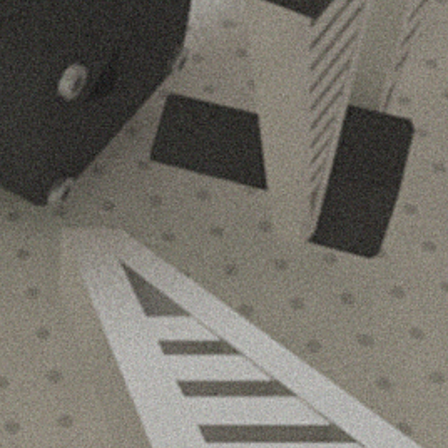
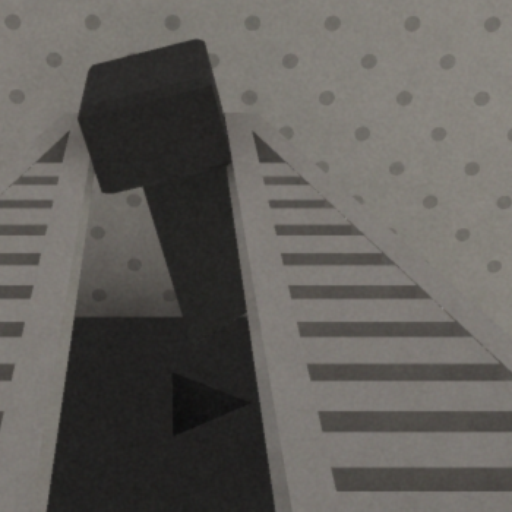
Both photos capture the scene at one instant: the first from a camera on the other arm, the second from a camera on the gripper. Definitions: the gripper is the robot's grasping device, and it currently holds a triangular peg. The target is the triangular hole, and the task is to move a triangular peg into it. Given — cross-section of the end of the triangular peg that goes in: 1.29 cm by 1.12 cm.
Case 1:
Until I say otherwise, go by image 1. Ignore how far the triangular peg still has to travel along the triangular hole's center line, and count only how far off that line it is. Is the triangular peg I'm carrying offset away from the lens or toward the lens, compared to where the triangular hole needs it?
It's offset away from the lens.

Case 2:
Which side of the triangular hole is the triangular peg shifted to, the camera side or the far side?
The far side, 1.5 mm.

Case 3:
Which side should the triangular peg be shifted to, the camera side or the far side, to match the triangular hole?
The camera side, 1.5 mm.

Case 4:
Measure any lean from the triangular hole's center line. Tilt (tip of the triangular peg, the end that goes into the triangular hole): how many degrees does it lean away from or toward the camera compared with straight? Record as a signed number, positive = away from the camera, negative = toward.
-9.5°

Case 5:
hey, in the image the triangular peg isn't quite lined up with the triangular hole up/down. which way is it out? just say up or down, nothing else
down

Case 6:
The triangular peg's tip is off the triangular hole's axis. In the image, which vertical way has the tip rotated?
Down
